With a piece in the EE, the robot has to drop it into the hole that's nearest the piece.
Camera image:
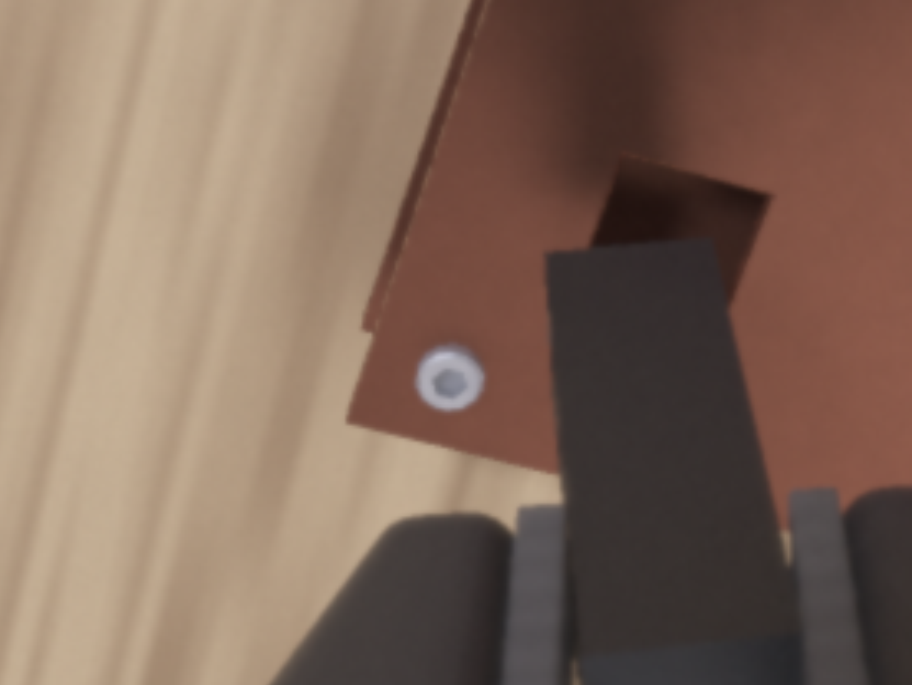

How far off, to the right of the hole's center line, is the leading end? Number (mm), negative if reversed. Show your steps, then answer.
Leading end at [631, 318], hole at [674, 244]
Gap along the axis ≈ 11.9 mm
Pushed straight in, it lands at [625, 227]
Its miss has a component of 46.7 px to the left
Scale that way ≈ 15.4 px/mm
Offset = 46.7 / 15.4 = 3.0 mm
Final answer: -3.0
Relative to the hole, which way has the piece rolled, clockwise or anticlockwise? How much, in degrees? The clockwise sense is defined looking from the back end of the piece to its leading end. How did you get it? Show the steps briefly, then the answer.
Across its leading end, its midline runs from [548, 325] to [714, 310]
Matched to the hole, that would run from [551, 299] to [709, 336]
So it's rolled about 21° anticlockwise
Final answer: Anticlockwise, 21°
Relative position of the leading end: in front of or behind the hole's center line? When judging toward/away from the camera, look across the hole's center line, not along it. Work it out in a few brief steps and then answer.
Leading end at [631, 318], hole at [674, 244]
Gap along the axis ≈ 11.9 mm
Pushed straight in, it lands at [625, 227]
Its miss has a component of 21.2 px toward the viewer
Scale that way ≈ 13.78 px/mm
Offset = 21.2 / 13.78 = 1.5 mm
Final answer: In front
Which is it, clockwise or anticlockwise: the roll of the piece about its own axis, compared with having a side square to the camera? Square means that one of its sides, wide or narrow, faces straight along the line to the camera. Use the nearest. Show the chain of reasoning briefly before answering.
Across its leading end, its midline runs from [548, 325] to [714, 310]
Square to the camera, that would run from [548, 333] to [713, 303]
So it's rolled about 6° clockwise
Final answer: Clockwise
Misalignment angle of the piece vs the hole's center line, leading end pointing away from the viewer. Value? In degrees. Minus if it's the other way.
-1
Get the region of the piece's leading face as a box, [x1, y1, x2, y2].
[543, 237, 716, 398]
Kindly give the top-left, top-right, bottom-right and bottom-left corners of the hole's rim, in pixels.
[624, 155], [773, 197], [722, 330], [574, 291]
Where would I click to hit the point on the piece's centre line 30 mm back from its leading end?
[681, 636]
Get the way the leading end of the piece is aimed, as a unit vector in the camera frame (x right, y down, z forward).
[-0.17, -0.33, 0.93]
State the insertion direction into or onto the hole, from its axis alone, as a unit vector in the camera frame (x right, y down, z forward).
[-0.12, -0.32, 0.94]
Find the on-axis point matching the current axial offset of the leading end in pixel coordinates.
[683, 335]
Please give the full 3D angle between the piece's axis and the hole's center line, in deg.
3°
